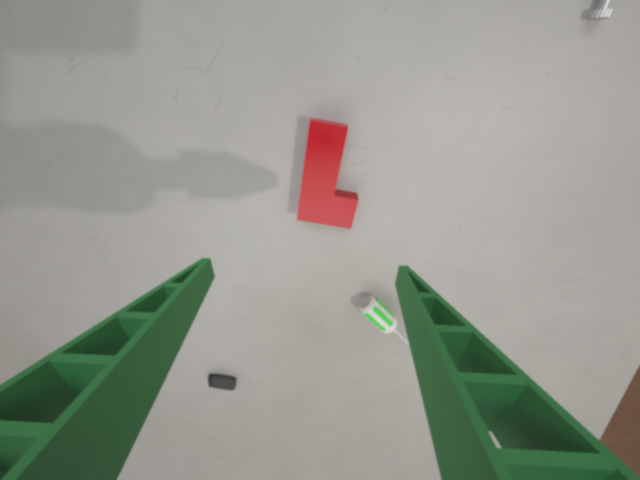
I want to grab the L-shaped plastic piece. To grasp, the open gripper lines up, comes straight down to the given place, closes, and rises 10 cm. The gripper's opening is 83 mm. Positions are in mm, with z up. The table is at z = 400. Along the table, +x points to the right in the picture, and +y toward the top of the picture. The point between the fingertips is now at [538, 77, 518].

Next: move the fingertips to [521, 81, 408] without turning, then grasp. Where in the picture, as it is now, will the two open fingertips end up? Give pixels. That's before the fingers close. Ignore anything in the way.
[245, 179] and [347, 182]

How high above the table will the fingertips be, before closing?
8 mm

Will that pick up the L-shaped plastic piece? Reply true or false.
true
